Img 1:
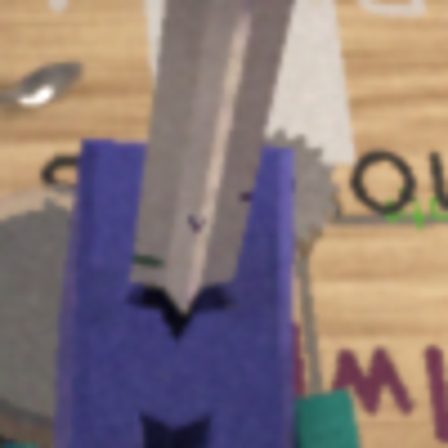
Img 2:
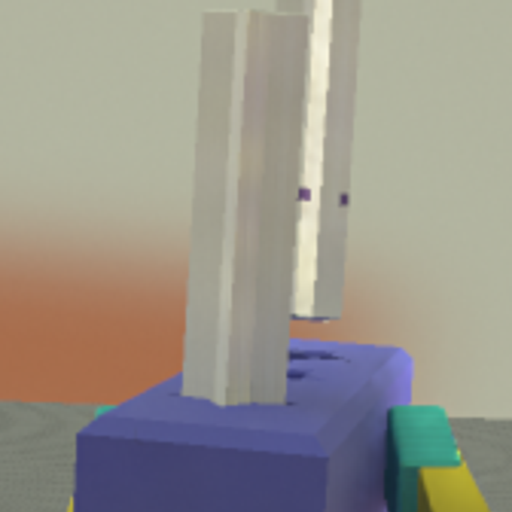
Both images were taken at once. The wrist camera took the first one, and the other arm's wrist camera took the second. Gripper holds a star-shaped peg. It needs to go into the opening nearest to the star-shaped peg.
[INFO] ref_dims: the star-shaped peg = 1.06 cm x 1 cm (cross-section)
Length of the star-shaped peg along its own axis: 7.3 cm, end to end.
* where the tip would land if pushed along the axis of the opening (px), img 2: (297, 353)
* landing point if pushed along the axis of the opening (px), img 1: (175, 284)
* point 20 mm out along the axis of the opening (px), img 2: (309, 191)
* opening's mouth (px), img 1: (177, 285)
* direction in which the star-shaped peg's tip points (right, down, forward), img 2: [-0.07, 1.00, -0.06]
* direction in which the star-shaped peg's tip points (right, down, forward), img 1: [0.02, 0.44, 0.90]
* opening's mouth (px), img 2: (299, 354)
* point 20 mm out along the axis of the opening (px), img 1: (201, 198)
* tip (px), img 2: (299, 318)
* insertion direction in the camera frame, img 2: [-0.06, 0.99, 0.09]
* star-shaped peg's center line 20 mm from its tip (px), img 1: (200, 147)
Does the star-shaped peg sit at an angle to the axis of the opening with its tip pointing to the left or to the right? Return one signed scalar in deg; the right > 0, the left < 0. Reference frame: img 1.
3
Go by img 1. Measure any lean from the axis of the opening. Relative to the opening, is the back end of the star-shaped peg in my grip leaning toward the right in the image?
No
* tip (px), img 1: (180, 267)
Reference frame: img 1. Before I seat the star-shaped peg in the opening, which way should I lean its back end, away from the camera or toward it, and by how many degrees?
Toward the camera, by 8 degrees.
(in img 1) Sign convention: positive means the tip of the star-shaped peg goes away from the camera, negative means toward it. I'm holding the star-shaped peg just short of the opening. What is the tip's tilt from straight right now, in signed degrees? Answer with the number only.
-8
